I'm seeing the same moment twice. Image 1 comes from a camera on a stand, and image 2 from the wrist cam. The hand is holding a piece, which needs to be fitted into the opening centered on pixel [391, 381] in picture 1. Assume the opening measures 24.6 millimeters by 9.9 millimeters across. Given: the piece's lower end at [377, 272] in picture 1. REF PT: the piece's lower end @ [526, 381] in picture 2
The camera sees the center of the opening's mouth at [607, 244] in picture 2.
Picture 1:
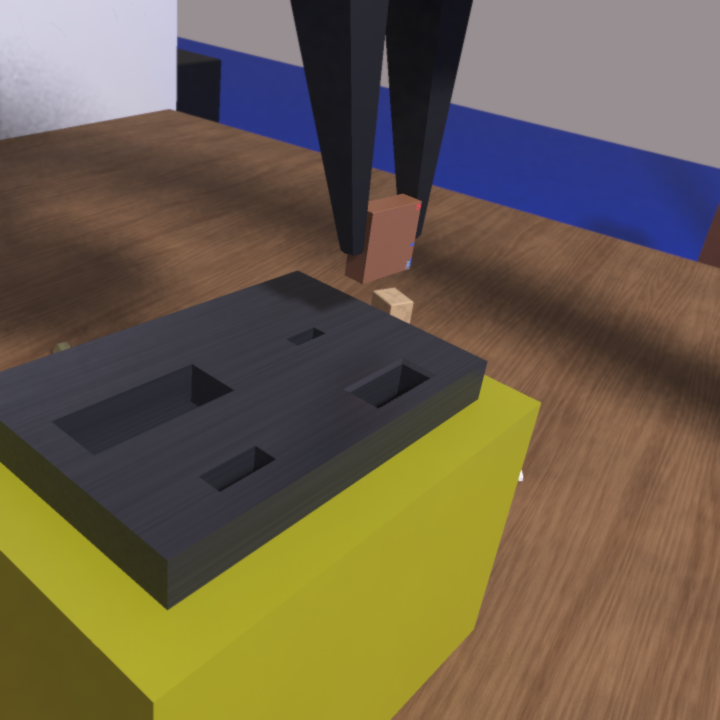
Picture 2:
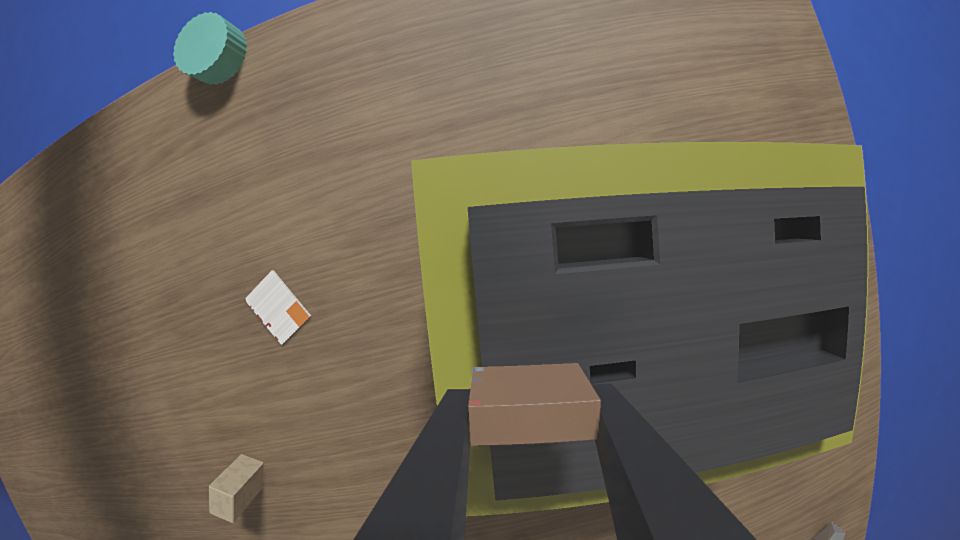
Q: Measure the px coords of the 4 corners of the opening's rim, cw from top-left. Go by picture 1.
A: [349, 389], [403, 360], [430, 374], [378, 405]

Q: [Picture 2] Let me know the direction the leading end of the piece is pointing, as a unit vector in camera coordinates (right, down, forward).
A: [0.01, -0.10, 0.99]

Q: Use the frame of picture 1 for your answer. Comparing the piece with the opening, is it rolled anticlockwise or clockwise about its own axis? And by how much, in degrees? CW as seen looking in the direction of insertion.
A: Clockwise, 3°

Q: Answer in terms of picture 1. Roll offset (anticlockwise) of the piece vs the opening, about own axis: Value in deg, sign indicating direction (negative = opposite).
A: -3

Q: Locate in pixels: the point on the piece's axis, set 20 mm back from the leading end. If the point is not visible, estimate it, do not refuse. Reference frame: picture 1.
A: [387, 209]

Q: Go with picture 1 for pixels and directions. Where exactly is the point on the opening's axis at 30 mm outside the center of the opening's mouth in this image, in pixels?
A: [408, 284]

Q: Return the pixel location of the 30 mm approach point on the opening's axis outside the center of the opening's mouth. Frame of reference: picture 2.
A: [647, 252]

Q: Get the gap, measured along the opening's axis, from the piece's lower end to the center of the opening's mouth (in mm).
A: 17.4 mm

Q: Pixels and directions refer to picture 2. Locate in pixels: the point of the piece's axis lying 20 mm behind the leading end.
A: [534, 419]

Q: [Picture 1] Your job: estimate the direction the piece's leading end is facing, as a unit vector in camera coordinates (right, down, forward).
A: [-0.13, 0.86, 0.50]

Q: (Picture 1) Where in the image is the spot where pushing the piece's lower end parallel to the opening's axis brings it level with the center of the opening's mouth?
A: [370, 322]

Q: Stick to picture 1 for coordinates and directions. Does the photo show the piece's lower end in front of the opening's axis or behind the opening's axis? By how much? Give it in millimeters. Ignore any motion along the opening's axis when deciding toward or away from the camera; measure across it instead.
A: Behind, 33.9 mm

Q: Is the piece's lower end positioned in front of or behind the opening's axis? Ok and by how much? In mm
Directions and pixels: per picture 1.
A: Behind, 33.9 mm

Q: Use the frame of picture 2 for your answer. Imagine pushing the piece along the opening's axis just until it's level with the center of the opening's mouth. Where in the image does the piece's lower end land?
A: [520, 358]

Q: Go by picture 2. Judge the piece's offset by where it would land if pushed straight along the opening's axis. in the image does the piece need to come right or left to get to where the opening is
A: right

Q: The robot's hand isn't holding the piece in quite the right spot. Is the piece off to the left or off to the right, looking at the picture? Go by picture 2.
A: It's off to the left.
